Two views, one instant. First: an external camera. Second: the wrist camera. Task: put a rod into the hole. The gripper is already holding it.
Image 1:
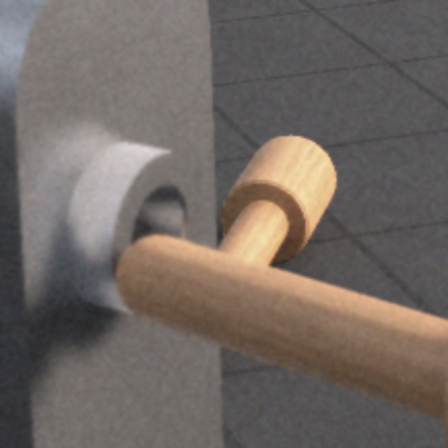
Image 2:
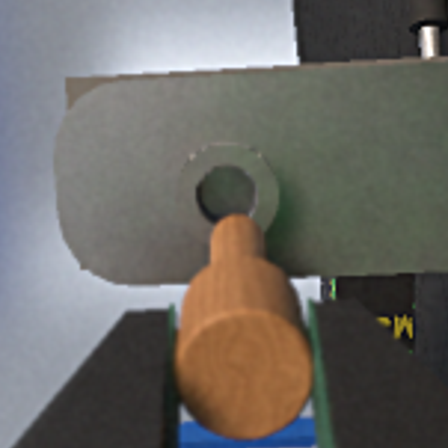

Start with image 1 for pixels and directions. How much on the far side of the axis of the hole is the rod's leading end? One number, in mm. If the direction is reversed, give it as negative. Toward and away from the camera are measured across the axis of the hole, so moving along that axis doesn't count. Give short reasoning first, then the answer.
Leading end at [126, 268], hole at [159, 233]
Gap along the axis ≈ 0.2 mm
Pushed straight in, it lands at [124, 268]
Its miss has a component of 26.5 px toward the camera
Scale that way ≈ 5.61 px/mm
Offset = 26.5 / 5.61 = 4.7 mm
So: -4.7

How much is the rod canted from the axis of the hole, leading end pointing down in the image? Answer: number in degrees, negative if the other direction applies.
-3

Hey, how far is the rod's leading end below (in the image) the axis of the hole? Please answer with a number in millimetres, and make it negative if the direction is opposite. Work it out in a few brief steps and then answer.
Leading end at [126, 268], hole at [159, 233]
Gap along the axis ≈ 0.2 mm
Pushed straight in, it lands at [124, 268]
Its miss has a component of 41.6 px down in the image
Scale that way ≈ 10.51 px/mm
Offset = 41.6 / 10.51 = 4.0 mm
So: +4.0

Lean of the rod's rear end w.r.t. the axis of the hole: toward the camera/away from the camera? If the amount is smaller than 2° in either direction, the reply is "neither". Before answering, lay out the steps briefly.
If it were straight, the rod would be seen about 57° from end-on
It's seen about 52° from end-on
Its rear end leans 57 - 52 = 5° toward the camera, so its leading end points away from the camera
So: Toward
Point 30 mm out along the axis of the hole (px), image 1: [439, 297]
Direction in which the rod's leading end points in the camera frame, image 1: [-0.74, -0.16, 0.65]
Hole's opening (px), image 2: [226, 196]
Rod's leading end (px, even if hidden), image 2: [237, 235]
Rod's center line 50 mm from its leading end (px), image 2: [242, 339]
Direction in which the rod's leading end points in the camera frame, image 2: [0.02, -0.33, 0.94]
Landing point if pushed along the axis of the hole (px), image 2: [237, 234]

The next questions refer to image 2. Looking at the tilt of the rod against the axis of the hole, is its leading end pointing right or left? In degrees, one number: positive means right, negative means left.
-1

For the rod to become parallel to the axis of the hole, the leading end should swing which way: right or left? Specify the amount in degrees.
Right, 1°

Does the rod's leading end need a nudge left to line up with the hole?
Yes

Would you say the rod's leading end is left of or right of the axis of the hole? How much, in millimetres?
Right, 1.7 mm
